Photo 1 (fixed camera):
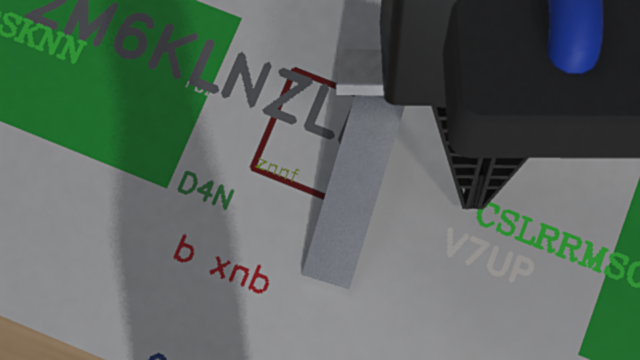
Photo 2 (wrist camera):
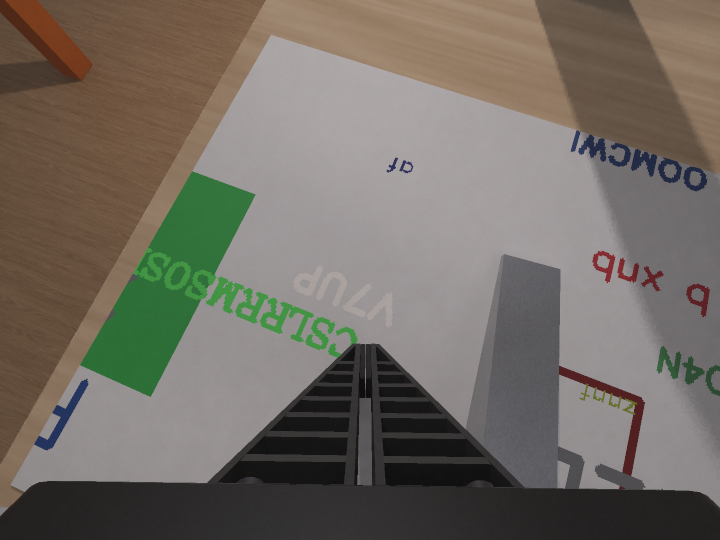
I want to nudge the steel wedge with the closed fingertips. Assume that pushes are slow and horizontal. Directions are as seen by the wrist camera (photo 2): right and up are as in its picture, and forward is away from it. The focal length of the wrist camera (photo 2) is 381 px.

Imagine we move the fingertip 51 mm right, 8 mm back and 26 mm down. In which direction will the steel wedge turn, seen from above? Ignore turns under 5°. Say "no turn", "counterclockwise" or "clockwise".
counterclockwise

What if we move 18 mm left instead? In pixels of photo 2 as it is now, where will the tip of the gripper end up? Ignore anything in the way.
[316, 352]
